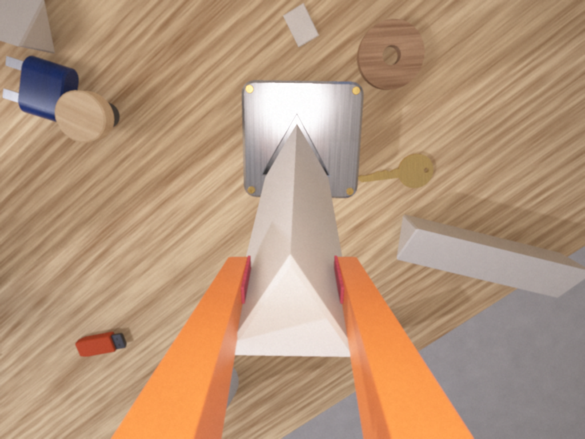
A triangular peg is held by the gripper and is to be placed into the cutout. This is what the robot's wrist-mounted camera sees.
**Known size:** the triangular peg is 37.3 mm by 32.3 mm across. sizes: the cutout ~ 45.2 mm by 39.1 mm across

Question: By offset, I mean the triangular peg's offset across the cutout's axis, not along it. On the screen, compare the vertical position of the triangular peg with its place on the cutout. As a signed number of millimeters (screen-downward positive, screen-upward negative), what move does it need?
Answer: +2.0 mm
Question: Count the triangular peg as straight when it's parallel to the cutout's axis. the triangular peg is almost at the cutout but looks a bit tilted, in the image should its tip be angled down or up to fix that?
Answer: its tip should be angled down.
